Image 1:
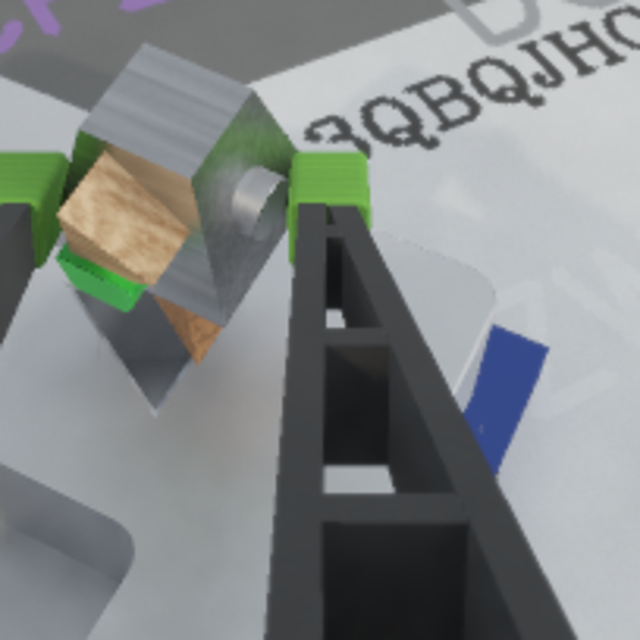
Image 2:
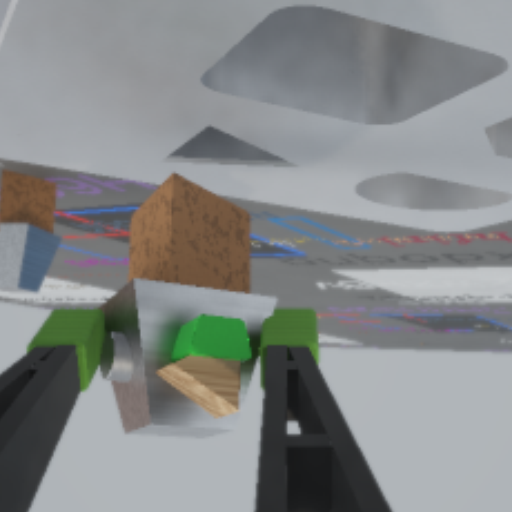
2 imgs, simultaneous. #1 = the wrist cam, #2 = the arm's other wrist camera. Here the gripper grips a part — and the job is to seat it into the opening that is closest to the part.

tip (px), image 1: [200, 284]
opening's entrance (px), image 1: [156, 323]
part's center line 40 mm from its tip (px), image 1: [168, 120]
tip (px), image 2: [185, 199]
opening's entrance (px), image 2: [224, 152]
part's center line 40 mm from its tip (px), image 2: [179, 418]
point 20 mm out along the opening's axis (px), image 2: [216, 261]
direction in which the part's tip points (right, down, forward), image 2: [0.00, -0.97, 0.23]
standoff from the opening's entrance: 9.0 mm
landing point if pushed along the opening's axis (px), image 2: [189, 151]
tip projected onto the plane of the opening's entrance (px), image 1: [201, 320]
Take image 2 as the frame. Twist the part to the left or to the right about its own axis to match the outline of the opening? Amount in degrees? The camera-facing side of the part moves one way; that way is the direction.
left, 2°
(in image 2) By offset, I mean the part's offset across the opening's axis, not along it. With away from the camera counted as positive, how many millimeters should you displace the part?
-1.6 mm
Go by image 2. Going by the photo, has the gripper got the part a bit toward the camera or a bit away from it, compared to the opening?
A bit away from the camera, 1.6 mm.
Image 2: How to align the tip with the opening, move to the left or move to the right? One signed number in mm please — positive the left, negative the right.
-6.4
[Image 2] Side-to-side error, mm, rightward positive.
-6.4 mm
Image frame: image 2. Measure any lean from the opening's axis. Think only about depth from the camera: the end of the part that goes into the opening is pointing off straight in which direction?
Away from the camera
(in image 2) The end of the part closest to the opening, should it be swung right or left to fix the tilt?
It should be swung right.
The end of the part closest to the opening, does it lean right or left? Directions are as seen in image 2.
It leans left.
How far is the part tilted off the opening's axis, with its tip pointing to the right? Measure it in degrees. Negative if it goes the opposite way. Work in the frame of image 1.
5
